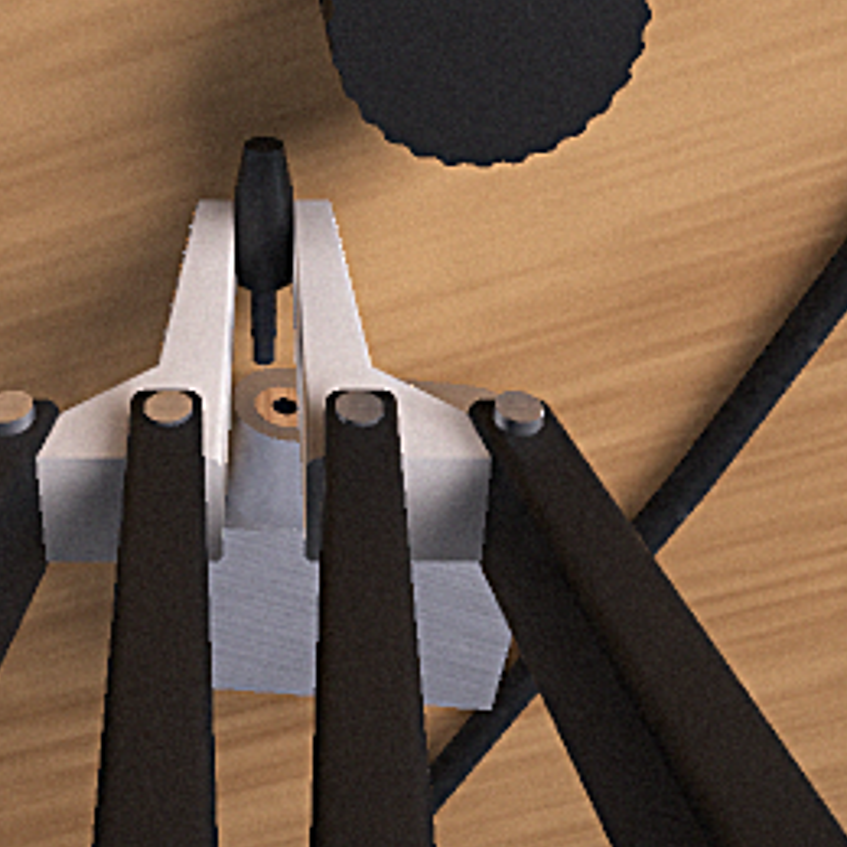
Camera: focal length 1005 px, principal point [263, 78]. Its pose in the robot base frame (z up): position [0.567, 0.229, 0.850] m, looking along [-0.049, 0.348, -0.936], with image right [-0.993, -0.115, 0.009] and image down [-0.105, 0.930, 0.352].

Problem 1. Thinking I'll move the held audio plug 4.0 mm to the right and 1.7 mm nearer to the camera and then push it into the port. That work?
Not yet. Tilt the held audio plug's back end 7 degrees to the right, pivoting on its tip. Then make that move, and slide it straight in.
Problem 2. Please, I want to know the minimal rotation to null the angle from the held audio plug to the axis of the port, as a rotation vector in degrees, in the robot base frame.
[0, 0, -7]
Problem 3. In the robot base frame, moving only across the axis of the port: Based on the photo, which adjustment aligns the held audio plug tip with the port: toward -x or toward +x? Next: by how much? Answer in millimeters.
-x, 3.8 mm
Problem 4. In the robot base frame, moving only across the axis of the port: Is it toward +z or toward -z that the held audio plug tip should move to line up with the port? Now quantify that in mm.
+z, 2.1 mm
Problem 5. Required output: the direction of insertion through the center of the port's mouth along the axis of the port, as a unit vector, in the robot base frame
[0.01, 1.00, 0.00]
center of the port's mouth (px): [285, 406]
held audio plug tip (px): [263, 360]
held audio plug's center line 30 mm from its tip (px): [263, 173]
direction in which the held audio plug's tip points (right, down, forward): [0.00, 0.94, 0.35]
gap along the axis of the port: 6.0 mm
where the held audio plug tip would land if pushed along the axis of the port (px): [258, 394]
